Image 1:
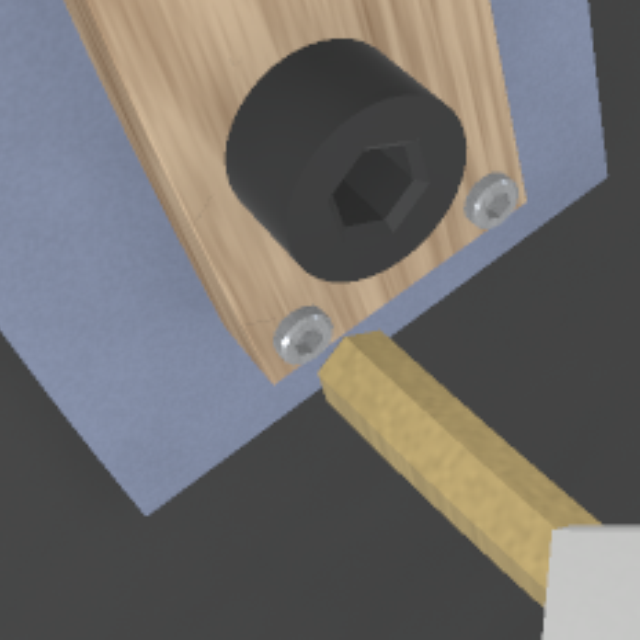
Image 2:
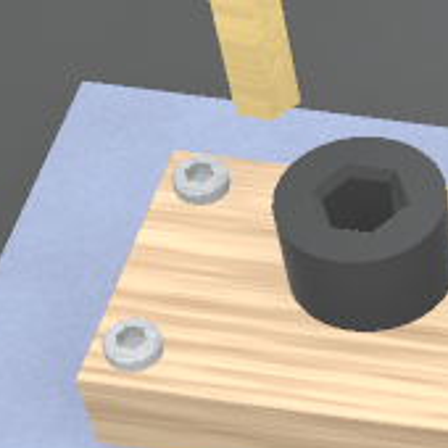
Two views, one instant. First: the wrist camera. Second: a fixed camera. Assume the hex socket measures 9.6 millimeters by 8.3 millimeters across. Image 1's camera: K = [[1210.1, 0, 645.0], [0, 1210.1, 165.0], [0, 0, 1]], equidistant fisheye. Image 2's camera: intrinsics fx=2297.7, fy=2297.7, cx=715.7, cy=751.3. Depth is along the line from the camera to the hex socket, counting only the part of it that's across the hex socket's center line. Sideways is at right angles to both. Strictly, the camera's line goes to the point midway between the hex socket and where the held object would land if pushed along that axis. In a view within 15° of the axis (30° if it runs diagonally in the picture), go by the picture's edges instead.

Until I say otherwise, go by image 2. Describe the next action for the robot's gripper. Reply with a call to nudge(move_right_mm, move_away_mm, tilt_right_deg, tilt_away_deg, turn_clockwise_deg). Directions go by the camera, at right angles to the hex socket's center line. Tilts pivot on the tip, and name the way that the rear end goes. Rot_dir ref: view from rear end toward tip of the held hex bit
nudge(8.4, -14.7, 0, 3, -5)
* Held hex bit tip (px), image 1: [350, 362]
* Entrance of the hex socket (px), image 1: [380, 191]
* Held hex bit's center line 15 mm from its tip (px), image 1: [448, 455]
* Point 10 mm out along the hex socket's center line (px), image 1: [444, 250]
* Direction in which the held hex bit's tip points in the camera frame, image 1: [-0.72, -0.47, 0.51]
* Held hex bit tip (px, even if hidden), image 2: [266, 98]
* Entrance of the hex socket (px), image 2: [359, 198]
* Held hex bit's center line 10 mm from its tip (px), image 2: [252, 33]
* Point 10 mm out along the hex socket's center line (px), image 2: [348, 133]
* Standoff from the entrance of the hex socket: 3.9 mm
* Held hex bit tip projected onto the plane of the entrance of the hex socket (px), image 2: [271, 123]
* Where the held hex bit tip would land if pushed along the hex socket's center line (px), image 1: [328, 339]
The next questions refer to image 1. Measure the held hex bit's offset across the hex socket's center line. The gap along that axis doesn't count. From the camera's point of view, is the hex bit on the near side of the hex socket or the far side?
The far side.
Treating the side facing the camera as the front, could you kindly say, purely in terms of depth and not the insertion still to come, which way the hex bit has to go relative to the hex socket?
Toward the front
